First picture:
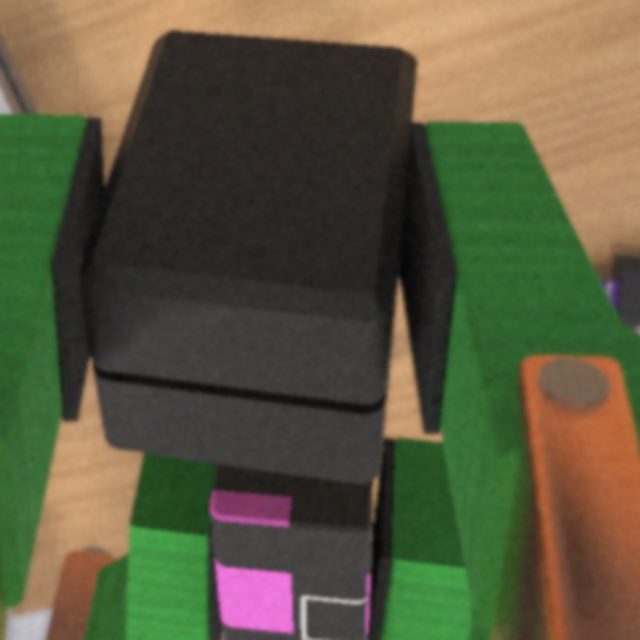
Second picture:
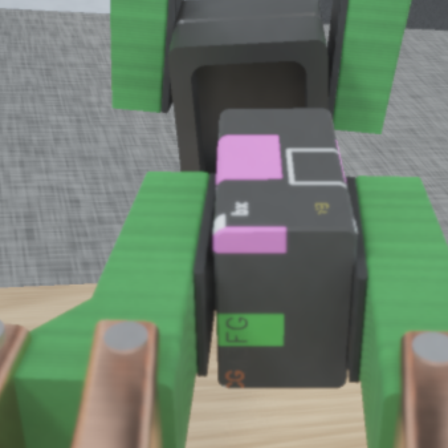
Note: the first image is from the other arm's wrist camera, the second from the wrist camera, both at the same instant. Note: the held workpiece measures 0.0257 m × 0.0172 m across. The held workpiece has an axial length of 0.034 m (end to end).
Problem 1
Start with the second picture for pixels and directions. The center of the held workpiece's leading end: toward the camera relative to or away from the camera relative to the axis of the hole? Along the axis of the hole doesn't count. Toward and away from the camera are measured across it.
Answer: Toward
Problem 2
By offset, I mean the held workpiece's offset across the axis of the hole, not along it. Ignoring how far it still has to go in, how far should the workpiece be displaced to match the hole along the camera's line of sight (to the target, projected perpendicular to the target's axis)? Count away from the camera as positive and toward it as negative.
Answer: +1.0 mm
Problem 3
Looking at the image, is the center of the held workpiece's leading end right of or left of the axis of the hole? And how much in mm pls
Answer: Right, 3.8 mm
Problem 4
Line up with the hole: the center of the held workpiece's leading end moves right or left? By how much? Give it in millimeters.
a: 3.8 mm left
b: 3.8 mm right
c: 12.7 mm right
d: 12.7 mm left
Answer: a
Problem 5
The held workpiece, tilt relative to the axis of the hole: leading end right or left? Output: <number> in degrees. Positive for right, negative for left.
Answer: -1.2
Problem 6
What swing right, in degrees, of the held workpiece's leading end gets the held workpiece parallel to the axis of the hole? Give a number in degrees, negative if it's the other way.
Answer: +1.2
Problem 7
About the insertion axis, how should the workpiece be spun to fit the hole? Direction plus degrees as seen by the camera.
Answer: CCW 3.1°
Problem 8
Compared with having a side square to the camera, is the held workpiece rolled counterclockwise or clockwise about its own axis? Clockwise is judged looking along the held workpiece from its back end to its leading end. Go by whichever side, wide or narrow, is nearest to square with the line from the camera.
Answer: Clockwise
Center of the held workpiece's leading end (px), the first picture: (298, 425)
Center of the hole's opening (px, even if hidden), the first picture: (263, 321)
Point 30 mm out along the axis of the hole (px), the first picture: (267, 479)
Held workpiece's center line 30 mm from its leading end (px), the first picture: (301, 570)
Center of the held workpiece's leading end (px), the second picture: (274, 180)
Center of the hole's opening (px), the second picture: (252, 136)
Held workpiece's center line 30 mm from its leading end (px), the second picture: (282, 293)
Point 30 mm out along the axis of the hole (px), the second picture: (250, 234)
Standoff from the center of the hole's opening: 16.6 mm
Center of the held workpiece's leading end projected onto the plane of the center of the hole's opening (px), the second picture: (273, 131)
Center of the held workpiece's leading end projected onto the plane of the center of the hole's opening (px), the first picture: (298, 332)
